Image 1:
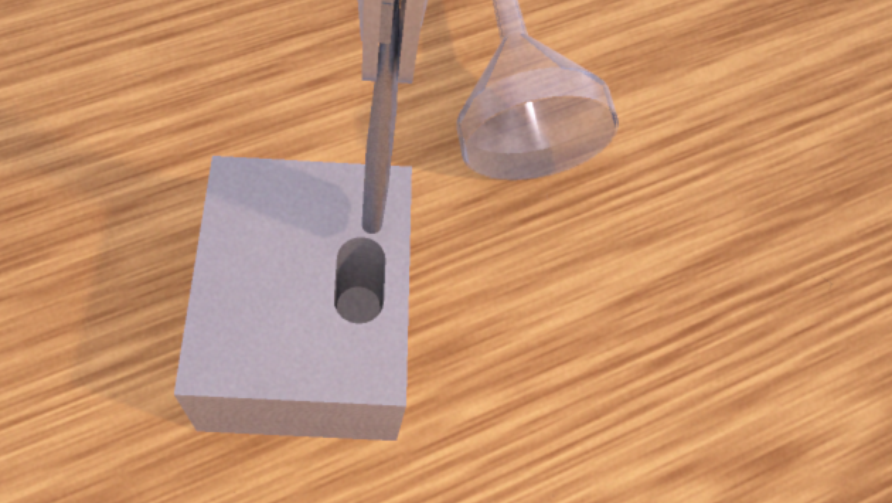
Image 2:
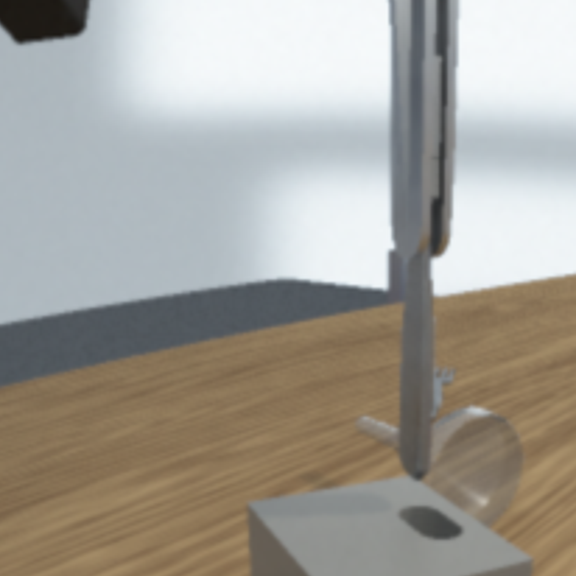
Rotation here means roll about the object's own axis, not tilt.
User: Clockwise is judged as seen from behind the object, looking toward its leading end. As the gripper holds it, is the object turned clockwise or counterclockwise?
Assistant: clockwise
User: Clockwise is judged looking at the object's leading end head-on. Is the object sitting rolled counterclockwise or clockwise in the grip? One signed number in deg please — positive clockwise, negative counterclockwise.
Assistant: -6
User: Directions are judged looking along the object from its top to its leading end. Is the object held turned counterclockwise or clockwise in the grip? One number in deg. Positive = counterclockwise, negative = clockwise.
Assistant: -6
